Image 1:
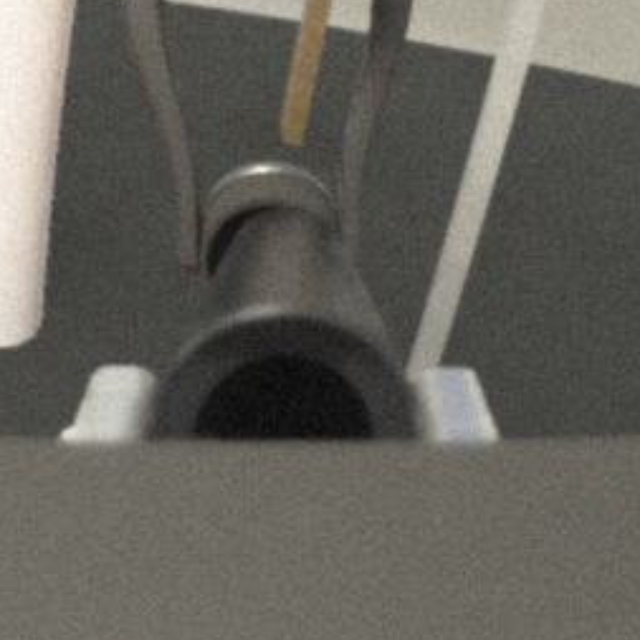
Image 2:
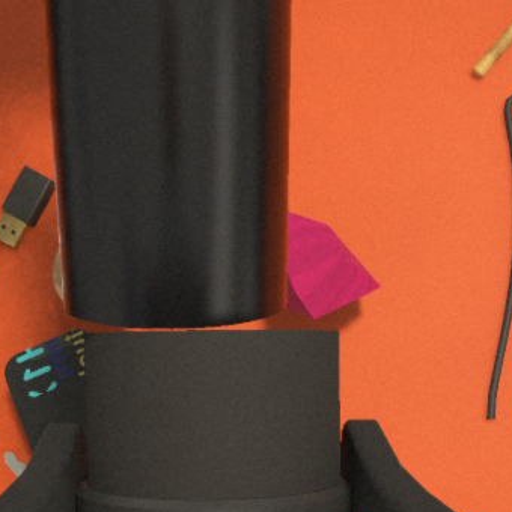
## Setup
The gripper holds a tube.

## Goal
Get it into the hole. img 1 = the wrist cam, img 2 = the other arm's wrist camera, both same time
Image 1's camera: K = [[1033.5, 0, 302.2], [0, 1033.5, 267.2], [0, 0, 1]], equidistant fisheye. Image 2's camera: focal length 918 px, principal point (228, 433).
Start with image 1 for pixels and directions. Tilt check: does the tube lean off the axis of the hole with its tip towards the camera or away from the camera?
Away

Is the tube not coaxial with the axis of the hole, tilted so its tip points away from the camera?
Yes

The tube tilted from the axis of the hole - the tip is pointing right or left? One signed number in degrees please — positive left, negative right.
-1

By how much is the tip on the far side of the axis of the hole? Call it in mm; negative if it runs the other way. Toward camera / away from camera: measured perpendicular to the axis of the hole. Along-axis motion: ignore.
-0.7
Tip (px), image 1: (288, 268)
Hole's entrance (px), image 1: (268, 264)
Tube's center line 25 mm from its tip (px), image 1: (287, 284)
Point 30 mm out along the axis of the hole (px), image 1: (266, 320)
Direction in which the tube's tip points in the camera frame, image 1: [-0.01, -0.13, 0.99]
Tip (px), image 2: (175, 303)
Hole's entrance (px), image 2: (211, 333)
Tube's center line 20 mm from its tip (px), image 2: (171, 135)
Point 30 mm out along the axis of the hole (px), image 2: (208, 89)
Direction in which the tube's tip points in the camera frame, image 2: [0.00, 0.94, 0.34]
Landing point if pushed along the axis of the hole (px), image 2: (176, 333)
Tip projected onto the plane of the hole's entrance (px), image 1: (288, 261)
